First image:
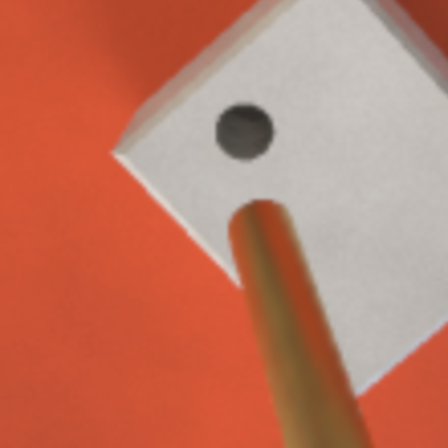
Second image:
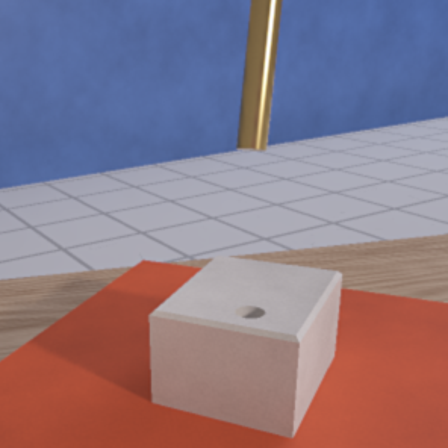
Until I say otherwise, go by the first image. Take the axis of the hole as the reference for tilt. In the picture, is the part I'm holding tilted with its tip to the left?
Yes
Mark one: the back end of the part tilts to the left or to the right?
right
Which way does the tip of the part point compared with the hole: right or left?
Left
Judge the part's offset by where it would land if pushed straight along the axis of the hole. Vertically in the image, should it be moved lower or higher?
Higher
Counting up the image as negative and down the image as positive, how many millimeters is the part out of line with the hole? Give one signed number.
+1.3 mm
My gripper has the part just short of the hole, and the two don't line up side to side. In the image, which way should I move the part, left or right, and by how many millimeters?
Left, 4.5 mm
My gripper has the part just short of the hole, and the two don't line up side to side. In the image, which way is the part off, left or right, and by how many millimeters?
Right, 4.5 mm
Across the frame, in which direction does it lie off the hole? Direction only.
right
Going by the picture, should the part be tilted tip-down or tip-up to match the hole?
tip-down
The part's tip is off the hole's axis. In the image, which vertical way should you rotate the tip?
Down
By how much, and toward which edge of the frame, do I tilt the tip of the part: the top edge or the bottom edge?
11° toward the bottom edge
